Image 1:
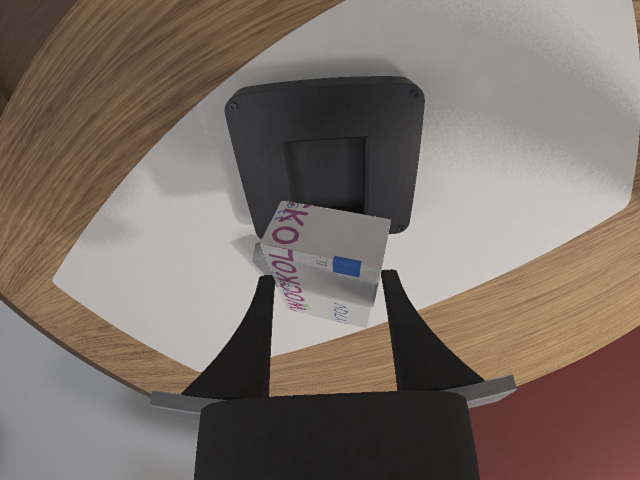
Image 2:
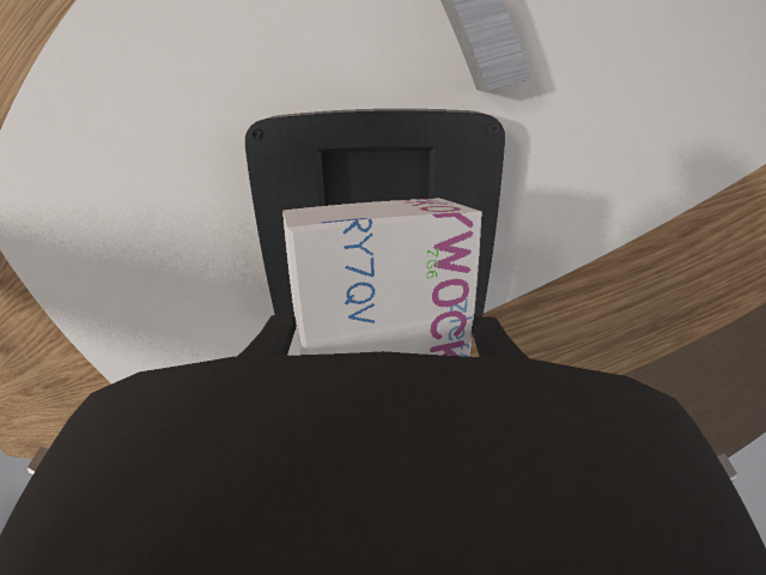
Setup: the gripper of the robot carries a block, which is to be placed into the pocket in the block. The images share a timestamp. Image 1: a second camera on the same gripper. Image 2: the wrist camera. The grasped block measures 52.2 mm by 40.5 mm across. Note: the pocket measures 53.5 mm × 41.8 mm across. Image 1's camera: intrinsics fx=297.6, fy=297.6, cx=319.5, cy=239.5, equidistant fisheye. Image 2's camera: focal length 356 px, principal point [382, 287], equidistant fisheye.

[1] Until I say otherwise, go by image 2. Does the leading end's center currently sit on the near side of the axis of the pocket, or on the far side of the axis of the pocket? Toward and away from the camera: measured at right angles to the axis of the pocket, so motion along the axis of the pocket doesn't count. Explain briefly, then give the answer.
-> Image 2: leading end at [368, 298], pocket at [376, 217]
Image 1: leading end at [337, 249], pocket at [329, 184]
Let g be the gap along the axis, d the offset away from image 2's camera, and s the offset to the right in image 2
s ≈ -1.0 mm
In image 2 it looks 21.9 mm out along the axis: 0.36 g + 0.93 d + 0.01 s = 21.9
In image 1 it looks 27.7 mm out along the axis: 0.54 g - 0.84 d - 0.09 s = 27.7
Solving: g = 54.8 mm, d = 2.4 mm
Answer: Far side
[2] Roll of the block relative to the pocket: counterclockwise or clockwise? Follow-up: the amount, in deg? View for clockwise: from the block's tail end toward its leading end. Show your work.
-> Across its leading end, its midline runs from [297, 308] to [432, 288]
Matched to the pocket, that would run from [297, 310] to [432, 287]
So it's rolled about 1° clockwise
Answer: Clockwise, 1°
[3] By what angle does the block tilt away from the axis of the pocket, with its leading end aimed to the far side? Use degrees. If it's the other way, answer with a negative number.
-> 11
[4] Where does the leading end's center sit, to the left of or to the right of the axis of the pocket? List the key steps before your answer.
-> Leading end at [368, 298], pocket at [376, 217]
Gap along the axis ≈ 54.9 mm
Pushed straight in, it lands at [373, 223]
Its miss has a component of 2.4 px left
Scale that way ≈ 2.47 px/mm
Offset = 2.4 / 2.47 = 1.0 mm
Answer: Left
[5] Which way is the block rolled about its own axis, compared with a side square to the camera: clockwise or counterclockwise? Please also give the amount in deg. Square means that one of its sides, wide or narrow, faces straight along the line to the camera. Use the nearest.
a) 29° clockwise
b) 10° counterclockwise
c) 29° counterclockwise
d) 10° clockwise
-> a
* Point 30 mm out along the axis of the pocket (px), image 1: [331, 217]
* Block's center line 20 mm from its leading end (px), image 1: [323, 290]
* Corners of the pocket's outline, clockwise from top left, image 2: [320, 154], [430, 151], [425, 274], [330, 275]
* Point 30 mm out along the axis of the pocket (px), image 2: [374, 249]
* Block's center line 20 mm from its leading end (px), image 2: [392, 333]
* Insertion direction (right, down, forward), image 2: [0.01, -0.53, 0.85]
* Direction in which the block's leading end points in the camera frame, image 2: [-0.30, -0.36, 0.88]
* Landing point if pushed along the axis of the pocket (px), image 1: [331, 180]
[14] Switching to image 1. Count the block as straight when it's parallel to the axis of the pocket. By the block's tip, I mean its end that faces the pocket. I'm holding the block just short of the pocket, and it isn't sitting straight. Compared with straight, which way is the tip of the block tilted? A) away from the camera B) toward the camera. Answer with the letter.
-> B
